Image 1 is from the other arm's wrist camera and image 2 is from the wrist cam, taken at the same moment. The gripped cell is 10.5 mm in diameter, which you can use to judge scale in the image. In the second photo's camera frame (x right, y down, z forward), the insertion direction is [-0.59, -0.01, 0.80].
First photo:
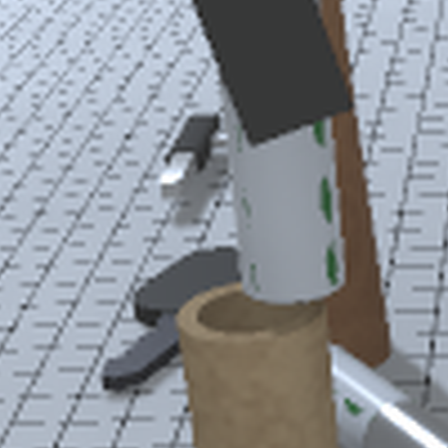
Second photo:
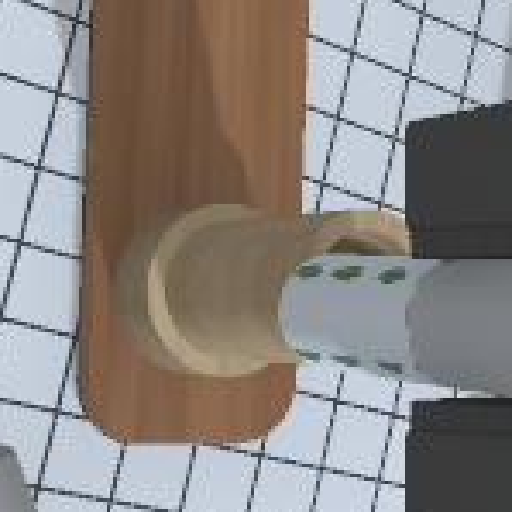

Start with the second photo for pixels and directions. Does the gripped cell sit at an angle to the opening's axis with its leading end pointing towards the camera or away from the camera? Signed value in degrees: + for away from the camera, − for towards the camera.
0
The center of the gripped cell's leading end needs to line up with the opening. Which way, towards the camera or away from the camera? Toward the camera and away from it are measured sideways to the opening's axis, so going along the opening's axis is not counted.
Away
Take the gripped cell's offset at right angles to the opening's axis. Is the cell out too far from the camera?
No
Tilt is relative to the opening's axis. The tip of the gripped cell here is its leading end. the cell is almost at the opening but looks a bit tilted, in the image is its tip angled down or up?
its tip is angled up.
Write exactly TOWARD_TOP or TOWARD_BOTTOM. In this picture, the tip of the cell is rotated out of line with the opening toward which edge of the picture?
TOWARD_TOP
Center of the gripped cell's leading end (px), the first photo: (294, 286)
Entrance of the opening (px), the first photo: (251, 310)
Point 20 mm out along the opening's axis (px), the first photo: (230, 123)
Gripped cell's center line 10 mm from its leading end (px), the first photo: (284, 194)
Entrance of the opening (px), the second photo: (368, 289)
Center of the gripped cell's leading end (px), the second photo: (328, 311)
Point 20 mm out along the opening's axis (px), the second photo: (487, 288)
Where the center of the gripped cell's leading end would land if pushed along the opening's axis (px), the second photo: (322, 311)
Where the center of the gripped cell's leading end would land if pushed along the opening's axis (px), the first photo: (295, 295)
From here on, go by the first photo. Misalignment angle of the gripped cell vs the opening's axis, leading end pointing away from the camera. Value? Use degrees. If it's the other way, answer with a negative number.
-2
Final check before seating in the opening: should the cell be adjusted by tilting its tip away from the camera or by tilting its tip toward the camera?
It should be adjusted by tilting its tip 2° away from the camera.
